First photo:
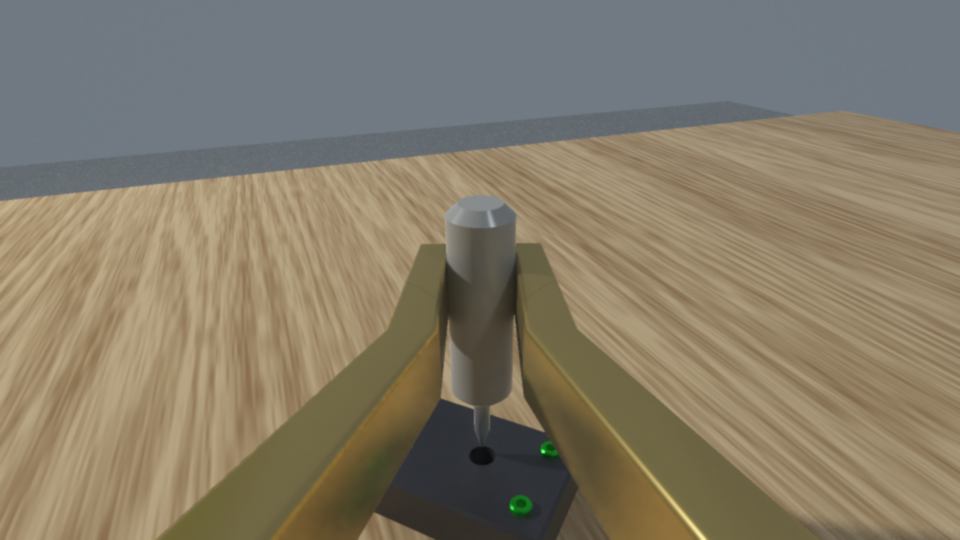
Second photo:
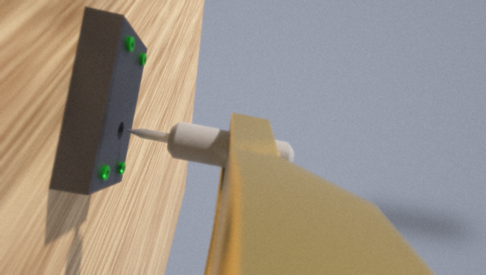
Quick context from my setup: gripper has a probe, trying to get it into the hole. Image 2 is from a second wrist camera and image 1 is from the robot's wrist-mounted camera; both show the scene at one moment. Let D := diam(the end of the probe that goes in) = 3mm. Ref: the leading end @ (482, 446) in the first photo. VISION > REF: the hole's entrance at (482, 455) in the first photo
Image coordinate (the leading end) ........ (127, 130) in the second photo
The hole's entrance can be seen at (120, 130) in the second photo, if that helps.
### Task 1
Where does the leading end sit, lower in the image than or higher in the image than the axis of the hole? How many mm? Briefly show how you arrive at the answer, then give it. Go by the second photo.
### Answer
Leading end at (127, 130), hole at (120, 130)
Gap along the axis ≈ 1.6 mm
Pushed straight in, it lands at (121, 129)
Its miss has a component of 1.4 px toward the top of the picture
Scale that way ≈ 3.36 px/mm
Offset = 1.4 / 3.36 = 0.4 mm
=> higher, 0.4 mm
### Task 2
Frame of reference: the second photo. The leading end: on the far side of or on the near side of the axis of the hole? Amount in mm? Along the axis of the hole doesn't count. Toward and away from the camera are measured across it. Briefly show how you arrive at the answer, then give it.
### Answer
The second photo: leading end at (127, 130), hole at (120, 130)
The first photo: leading end at (482, 446), hole at (482, 455)
Let g be the gap along the axis, d the offset away from the second photo's camera, and s the offset downward in the second photo
s ≈ -0.4 mm
In the second photo it looks 1.7 mm out along the axis: 0.96 g + 0.28 d = 1.7
In the first photo it looks 0.0 mm across the axis (right is positive): 0.46 d + 0.89 s = 0.0
Solving: g = 1.5 mm, d = 0.8 mm
=> far side, 0.8 mm
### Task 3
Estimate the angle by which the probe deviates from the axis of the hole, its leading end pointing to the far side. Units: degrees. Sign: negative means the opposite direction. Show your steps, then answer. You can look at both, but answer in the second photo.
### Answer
If it were straight, the probe would be seen about 75° from end-on
It's seen about 75° from end-on
Its back end leans 75 - 75 = 0°
=> 0
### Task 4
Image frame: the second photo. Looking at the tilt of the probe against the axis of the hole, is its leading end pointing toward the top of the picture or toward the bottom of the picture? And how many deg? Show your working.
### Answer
Leading end at (127, 130)
50 mm back along its center line: (288, 160)
If it were straight, that would be at (288, 160)
The difference has a component of 0.3 px toward the bottom of the picture
At about 3.18 px/mm, that's 0.3 / 3.18 = 0.1 mm
Its back end leans asin(0.1 / 50) = 0° that way
=> 0°
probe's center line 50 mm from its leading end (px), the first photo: (480, 206)
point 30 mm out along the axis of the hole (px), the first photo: (481, 326)
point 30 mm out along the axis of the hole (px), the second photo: (220, 149)
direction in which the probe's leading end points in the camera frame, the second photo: [-0.98, -0.19, -0.10]
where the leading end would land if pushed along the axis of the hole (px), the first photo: (482, 452)
